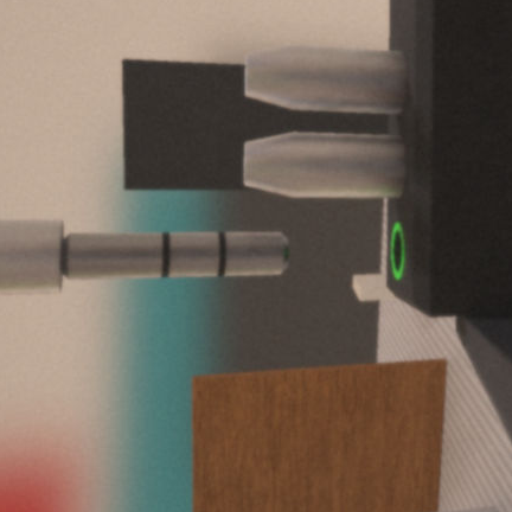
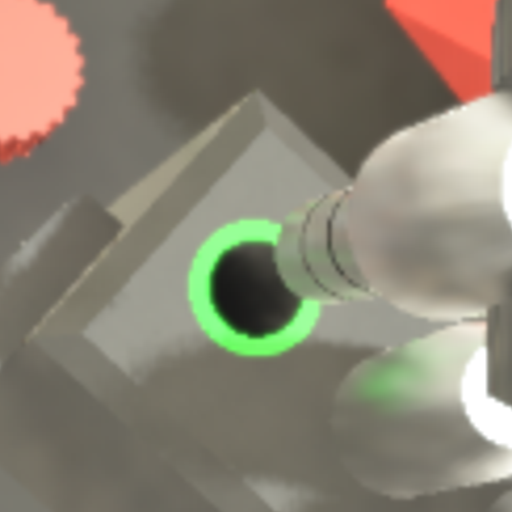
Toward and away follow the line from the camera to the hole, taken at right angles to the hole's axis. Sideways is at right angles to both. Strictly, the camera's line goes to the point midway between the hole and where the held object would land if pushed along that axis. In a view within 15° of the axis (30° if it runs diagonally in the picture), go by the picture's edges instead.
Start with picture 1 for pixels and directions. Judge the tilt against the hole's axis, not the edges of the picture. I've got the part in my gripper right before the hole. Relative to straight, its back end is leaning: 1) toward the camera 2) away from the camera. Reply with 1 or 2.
1
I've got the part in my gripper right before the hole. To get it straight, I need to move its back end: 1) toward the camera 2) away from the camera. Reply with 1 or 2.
2
